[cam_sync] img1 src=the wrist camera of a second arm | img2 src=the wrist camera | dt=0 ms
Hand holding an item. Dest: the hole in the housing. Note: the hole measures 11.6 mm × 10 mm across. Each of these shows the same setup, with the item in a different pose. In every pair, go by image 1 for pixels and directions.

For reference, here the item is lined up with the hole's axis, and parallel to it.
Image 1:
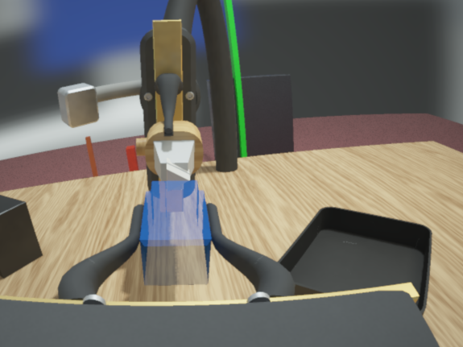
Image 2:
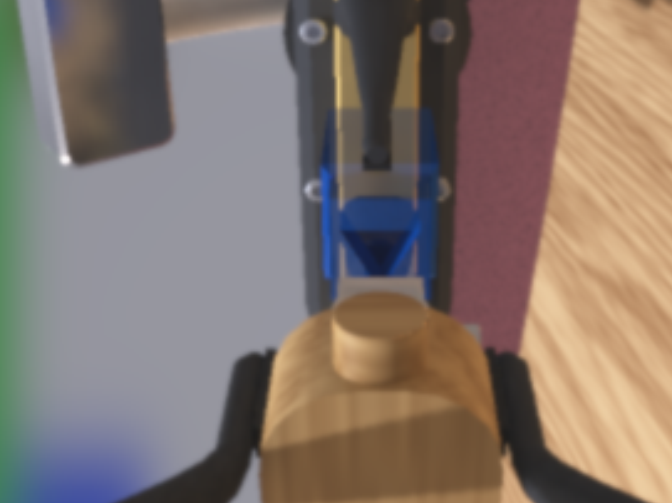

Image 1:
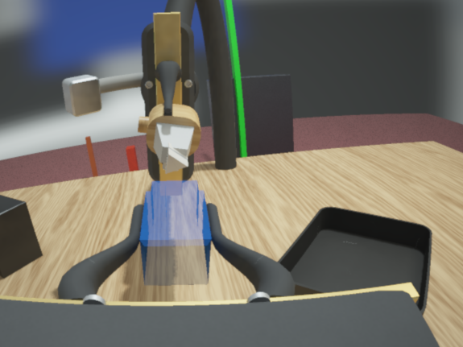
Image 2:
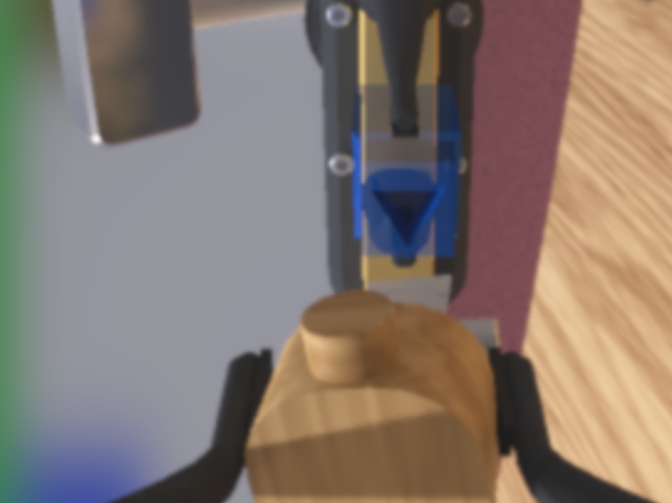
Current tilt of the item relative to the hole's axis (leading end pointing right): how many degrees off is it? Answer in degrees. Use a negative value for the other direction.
0

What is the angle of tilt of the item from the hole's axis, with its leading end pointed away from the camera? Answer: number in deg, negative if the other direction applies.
7

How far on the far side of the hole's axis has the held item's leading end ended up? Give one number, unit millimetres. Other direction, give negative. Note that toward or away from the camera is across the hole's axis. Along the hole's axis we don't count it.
0
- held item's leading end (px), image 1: (174, 164)
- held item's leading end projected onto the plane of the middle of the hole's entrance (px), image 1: (174, 198)
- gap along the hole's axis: 29 mm

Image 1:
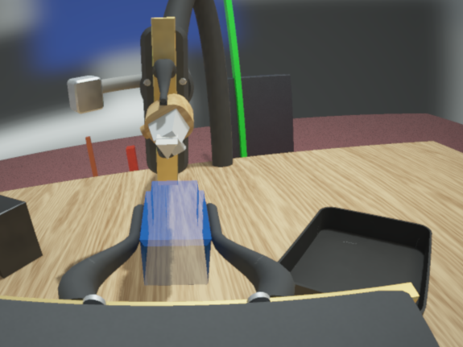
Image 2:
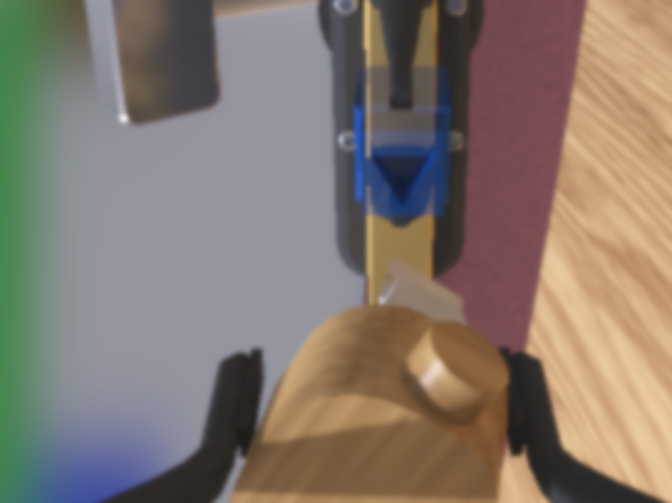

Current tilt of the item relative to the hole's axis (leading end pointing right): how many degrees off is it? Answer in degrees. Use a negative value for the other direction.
-2

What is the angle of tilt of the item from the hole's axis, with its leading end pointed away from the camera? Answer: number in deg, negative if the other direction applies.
8

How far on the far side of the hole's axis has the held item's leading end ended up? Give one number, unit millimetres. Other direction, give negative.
2
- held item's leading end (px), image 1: (166, 149)
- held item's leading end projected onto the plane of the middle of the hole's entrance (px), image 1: (165, 202)
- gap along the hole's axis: 51 mm

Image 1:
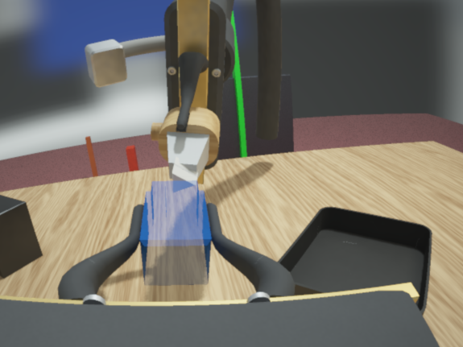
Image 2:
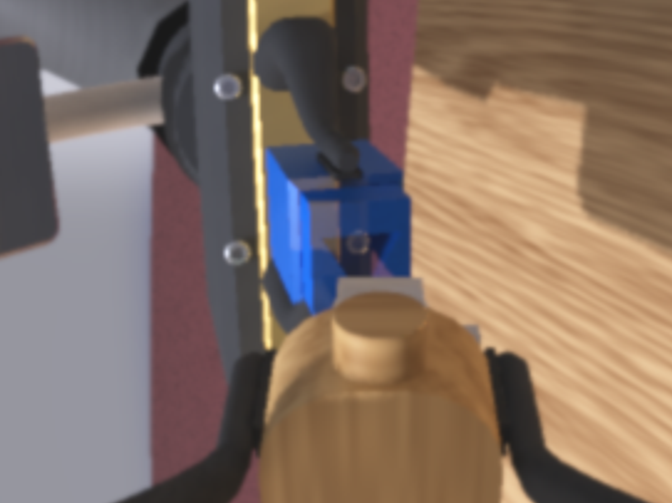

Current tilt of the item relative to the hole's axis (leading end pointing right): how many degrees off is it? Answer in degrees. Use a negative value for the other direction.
-10

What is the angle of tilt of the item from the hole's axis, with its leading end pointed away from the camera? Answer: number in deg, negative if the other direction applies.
13

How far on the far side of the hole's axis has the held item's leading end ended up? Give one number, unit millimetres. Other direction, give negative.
0
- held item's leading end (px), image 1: (180, 184)
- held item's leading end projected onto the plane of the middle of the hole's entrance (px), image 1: (180, 198)
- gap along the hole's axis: 11 mm
